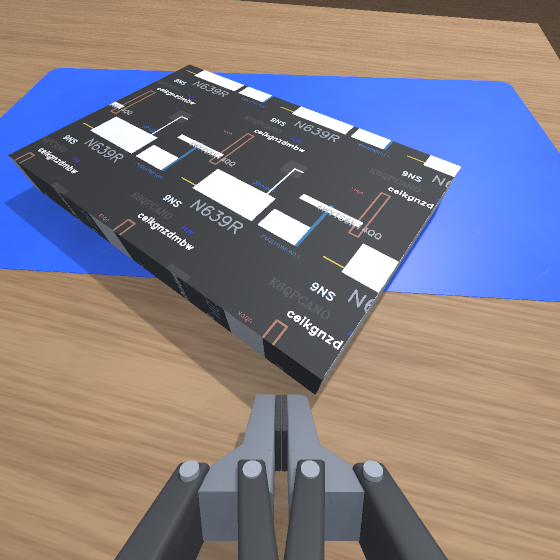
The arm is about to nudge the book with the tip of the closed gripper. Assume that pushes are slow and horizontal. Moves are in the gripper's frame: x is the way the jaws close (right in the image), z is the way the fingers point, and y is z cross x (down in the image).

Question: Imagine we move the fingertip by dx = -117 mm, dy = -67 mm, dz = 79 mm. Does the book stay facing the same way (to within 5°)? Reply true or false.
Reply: true
